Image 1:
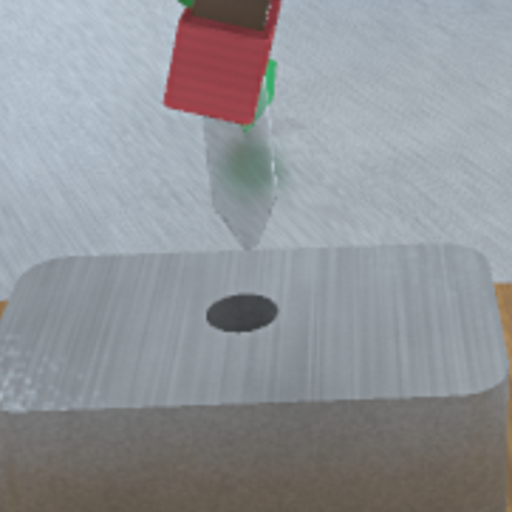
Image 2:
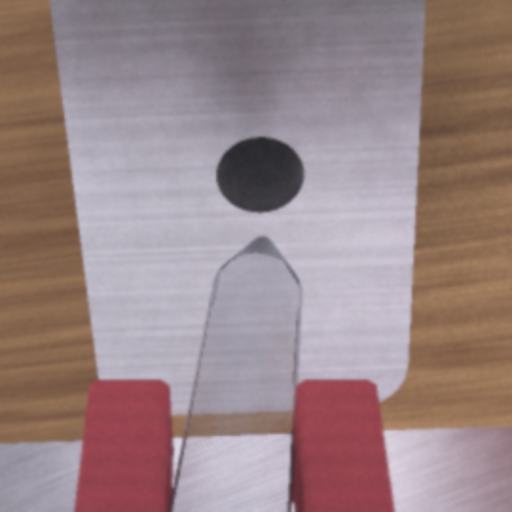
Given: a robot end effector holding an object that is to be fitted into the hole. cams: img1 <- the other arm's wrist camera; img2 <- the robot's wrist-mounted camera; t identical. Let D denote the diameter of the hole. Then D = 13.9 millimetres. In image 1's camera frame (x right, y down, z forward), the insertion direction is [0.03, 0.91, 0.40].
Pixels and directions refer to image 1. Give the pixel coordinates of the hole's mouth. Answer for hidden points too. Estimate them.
[242, 312]
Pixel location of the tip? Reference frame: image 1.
[249, 245]
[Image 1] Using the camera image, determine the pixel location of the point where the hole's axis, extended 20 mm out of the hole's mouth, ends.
[234, 220]
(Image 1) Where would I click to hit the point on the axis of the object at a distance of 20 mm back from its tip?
[239, 154]
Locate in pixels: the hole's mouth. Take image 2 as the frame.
[260, 175]
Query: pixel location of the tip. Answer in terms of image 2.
[262, 244]
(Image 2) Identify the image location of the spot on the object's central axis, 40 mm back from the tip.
[236, 467]
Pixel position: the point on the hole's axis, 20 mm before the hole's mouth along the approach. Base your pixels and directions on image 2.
[265, 252]
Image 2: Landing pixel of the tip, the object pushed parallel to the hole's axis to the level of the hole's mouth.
[258, 189]
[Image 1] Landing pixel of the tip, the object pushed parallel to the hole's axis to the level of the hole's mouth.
[254, 313]
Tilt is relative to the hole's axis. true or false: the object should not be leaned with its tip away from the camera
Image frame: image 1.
true
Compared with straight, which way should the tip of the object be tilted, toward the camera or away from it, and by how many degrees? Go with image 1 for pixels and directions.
Toward the camera, 6.2°
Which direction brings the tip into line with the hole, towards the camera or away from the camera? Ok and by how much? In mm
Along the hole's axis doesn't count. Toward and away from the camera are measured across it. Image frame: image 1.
away, 1 mm
